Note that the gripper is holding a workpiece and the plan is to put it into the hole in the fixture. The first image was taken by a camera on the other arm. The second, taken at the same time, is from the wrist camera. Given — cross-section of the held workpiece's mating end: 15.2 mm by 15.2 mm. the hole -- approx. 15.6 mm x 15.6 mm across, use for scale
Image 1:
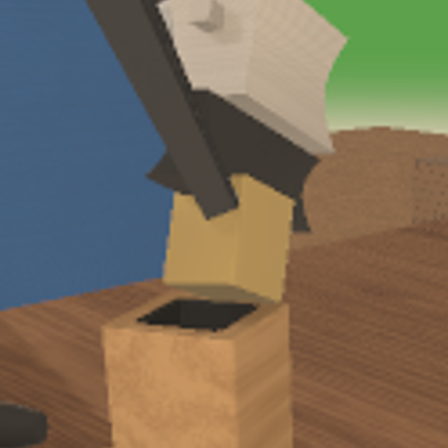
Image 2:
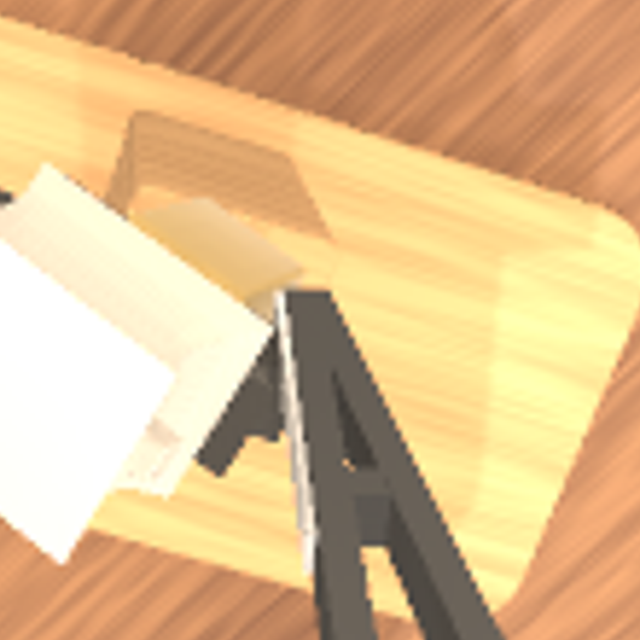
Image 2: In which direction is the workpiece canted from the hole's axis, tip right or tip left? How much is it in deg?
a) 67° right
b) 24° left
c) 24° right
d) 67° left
c
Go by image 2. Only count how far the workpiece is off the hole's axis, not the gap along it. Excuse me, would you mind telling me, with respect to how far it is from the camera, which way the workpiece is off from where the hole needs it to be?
Too near the camera
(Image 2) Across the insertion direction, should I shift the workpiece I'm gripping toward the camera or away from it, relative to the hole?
I should shift it away from the camera.
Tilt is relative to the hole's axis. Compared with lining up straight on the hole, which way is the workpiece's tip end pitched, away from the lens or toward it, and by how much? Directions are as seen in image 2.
Away from the lens, 12°
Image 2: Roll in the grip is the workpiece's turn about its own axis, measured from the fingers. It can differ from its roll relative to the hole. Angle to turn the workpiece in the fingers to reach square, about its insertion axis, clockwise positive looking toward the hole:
-32°
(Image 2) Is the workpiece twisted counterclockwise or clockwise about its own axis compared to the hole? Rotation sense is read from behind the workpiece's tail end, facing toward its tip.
Clockwise
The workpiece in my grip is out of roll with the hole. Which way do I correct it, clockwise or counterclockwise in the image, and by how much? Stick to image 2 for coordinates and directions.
Counterclockwise, by 12°.
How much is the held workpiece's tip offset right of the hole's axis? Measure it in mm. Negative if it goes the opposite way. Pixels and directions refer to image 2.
+2.5
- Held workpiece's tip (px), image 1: (222, 293)
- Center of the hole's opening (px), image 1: (198, 313)
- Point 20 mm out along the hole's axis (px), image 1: (191, 200)
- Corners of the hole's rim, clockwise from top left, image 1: (136, 321), (180, 298), (257, 306), (218, 330)
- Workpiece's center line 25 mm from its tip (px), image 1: (240, 154)
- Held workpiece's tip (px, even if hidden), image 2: (224, 285)
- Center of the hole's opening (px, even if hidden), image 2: (207, 314)
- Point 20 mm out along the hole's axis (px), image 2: (218, 370)
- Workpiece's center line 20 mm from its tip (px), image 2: (148, 314)
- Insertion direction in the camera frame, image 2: [0.00, -0.31, 0.95]
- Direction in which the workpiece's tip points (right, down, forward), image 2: [0.45, -0.18, 0.88]
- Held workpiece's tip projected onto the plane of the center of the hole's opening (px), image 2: (221, 275)
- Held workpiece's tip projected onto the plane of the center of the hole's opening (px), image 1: (224, 316)
